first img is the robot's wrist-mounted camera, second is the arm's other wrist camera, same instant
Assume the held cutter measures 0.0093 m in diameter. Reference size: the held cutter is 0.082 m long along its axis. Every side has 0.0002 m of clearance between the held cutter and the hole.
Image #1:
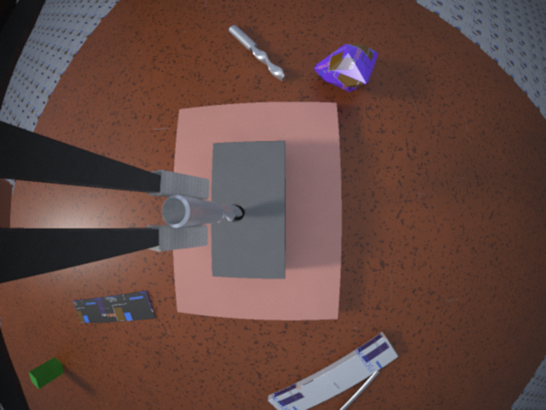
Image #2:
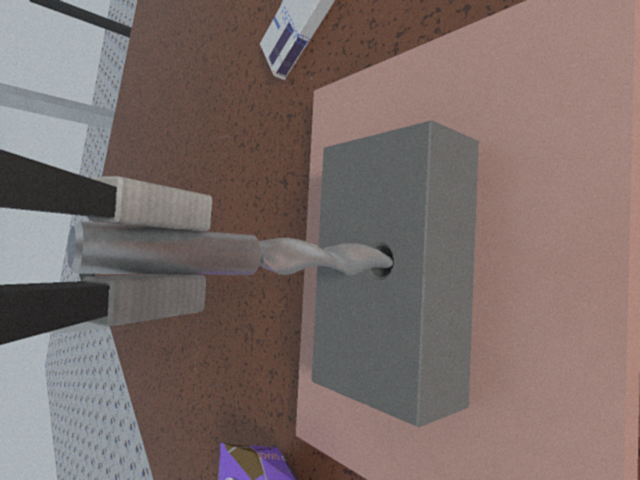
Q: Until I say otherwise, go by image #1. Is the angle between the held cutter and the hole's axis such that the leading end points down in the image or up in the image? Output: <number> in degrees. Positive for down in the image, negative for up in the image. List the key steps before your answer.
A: Leading end at [234, 213]
50 mm back along its center line: [209, 212]
If it were straight, that would be at [209, 212]
The difference has a component of 0.0 px up in the image
At about 2.47 px/mm, that's 0.0 / 2.47 = 0.0 mm
Its back end leans asin(0.0 / 50) = 0° that way
=> 0

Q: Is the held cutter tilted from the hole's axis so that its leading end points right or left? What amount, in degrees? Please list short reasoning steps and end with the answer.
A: Leading end at [234, 213]
50 mm back along its center line: [209, 212]
If it were straight, that would be at [209, 212]
The difference has a component of 0.0 px right
At about 2.32 px/mm, that's 0.0 / 2.32 = 0.0 mm
Its back end leans asin(0.0 / 50) = 0° that way
=> 0°

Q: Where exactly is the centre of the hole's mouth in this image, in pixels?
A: [236, 212]

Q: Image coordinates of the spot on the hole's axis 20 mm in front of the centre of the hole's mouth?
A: [228, 212]

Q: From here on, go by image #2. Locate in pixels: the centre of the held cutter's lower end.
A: [381, 260]

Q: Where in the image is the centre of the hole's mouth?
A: [378, 261]

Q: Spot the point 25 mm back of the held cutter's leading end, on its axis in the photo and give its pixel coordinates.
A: [319, 258]

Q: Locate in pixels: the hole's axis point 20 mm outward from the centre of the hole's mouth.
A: [330, 259]

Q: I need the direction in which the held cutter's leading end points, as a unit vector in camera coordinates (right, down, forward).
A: [0.76, 0.06, 0.65]

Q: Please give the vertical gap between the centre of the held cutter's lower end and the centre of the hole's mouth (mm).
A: 0.2

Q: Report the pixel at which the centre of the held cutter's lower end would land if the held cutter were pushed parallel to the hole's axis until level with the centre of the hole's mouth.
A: [381, 260]

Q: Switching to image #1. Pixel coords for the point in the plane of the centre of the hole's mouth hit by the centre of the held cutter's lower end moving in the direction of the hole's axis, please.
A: [235, 213]

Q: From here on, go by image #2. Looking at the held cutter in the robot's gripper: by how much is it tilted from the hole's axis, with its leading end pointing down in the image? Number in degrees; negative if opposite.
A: 0

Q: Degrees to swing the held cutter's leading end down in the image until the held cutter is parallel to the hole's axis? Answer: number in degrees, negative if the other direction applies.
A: 0

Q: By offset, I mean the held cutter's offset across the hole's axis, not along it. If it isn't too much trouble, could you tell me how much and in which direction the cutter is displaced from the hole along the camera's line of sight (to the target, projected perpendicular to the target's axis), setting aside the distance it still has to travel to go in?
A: 1.0 mm toward the camera

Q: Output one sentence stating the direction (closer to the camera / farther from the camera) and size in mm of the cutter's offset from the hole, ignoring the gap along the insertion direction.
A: The cutter is 1.0 mm closer to the camera.
